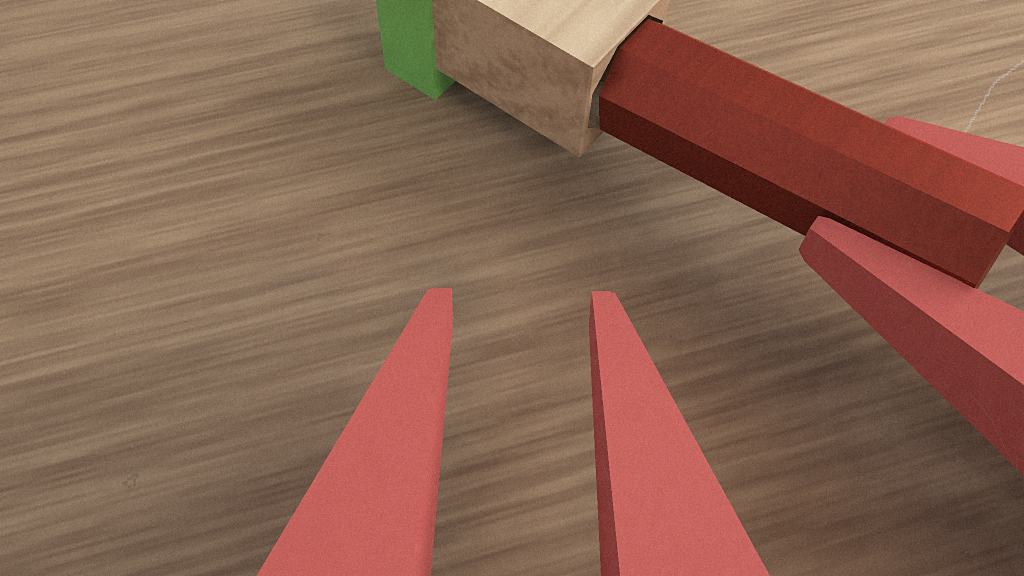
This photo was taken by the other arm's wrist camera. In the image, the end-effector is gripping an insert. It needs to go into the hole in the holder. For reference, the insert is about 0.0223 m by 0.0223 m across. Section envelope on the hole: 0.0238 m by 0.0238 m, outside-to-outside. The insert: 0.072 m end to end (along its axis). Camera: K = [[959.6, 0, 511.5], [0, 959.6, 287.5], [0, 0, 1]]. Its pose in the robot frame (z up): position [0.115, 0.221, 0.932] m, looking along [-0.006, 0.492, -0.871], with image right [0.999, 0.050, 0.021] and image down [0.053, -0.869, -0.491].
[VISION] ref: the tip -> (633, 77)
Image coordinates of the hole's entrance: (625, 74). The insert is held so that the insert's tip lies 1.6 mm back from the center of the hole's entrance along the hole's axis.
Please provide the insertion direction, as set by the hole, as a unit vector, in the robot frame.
[-0.82, 0.57, 0.00]
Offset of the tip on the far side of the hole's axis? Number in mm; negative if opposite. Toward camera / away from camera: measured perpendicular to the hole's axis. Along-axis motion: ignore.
0.2
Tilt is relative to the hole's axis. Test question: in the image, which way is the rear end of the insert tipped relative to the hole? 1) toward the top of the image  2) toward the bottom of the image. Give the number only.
1
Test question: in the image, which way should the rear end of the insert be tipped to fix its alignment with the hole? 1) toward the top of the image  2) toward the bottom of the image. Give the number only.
2
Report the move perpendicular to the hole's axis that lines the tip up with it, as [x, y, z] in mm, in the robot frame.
[-0.2, -0.2, 0.0]
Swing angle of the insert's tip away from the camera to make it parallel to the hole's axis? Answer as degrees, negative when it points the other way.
-6.3
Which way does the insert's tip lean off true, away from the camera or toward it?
Away
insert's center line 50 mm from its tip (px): (871, 192)
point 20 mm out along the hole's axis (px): (712, 124)
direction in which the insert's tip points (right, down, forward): [-0.77, -0.49, 0.40]
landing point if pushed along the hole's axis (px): (626, 73)
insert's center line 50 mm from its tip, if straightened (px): (863, 211)
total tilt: 7.4 degrees
